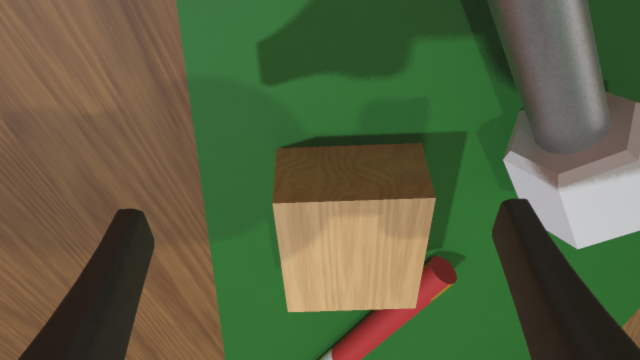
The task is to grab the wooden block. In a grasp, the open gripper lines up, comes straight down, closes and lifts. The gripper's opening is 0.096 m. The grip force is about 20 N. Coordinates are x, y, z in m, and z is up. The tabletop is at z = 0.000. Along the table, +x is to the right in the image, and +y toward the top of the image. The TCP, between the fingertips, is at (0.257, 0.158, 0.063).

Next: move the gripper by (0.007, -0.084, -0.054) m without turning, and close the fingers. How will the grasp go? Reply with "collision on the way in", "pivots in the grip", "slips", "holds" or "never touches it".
holds

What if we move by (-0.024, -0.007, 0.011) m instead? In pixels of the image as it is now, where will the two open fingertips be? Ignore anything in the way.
(56, 276) and (411, 266)

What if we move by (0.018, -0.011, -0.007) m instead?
(222, 230) and (539, 222)

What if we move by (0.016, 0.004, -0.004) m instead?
(207, 204) and (552, 195)

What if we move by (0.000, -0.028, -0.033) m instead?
(188, 209) and (452, 202)
